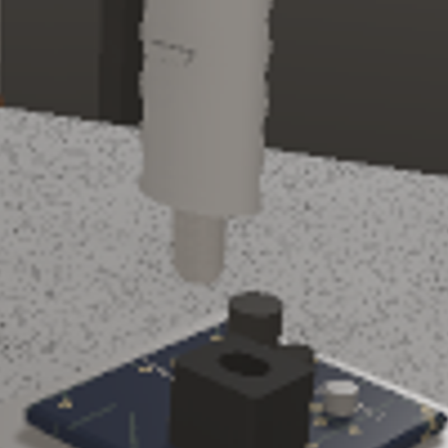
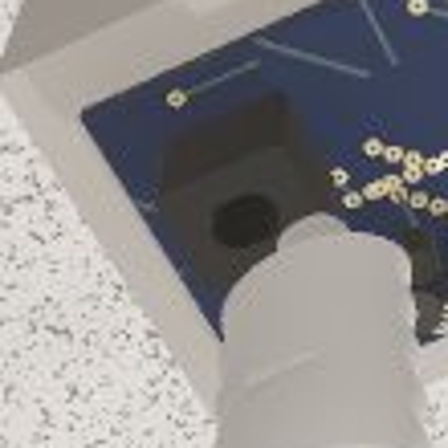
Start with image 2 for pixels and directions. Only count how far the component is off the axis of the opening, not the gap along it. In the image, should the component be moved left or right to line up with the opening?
Left

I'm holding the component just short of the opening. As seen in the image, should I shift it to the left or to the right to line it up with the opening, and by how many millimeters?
To the left, 6.3 mm

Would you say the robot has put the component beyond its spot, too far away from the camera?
No

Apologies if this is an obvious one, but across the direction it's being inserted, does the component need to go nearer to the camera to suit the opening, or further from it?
further
